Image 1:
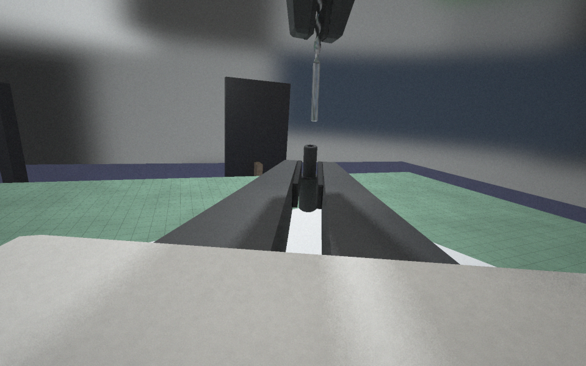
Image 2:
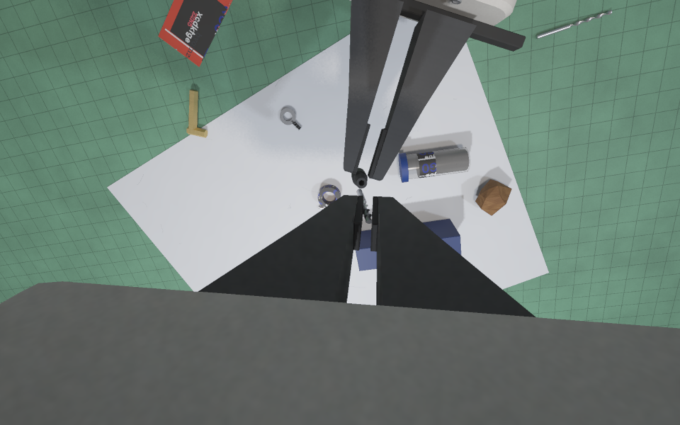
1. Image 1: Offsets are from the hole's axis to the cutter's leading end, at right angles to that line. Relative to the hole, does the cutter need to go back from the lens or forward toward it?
Forward toward the lens, 3.1 mm.
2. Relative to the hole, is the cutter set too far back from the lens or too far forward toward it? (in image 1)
Too far back from the lens, 3.1 mm.
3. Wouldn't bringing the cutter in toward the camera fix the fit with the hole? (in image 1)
Yes
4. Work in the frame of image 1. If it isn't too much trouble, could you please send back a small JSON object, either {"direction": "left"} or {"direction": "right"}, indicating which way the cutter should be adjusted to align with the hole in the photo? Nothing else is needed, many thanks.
{"direction": "left"}
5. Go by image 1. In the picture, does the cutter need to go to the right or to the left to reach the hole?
It needs to go to the left.
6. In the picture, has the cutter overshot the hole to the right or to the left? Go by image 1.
It has overshot to the right.
